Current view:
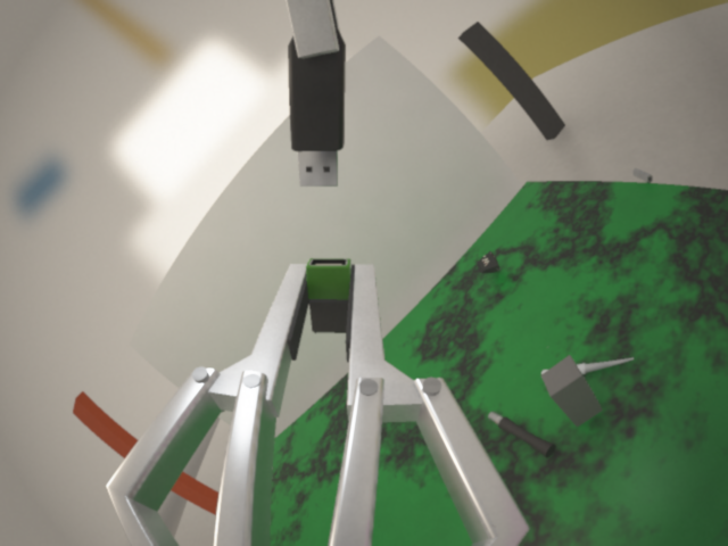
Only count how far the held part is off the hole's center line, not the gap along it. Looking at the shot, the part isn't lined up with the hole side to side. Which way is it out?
Left
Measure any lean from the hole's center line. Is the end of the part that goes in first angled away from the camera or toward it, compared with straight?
away
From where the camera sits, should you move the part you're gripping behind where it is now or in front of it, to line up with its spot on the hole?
Behind
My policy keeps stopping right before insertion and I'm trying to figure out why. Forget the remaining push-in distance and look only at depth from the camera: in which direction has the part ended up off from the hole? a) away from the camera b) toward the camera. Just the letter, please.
b
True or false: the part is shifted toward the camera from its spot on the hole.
True
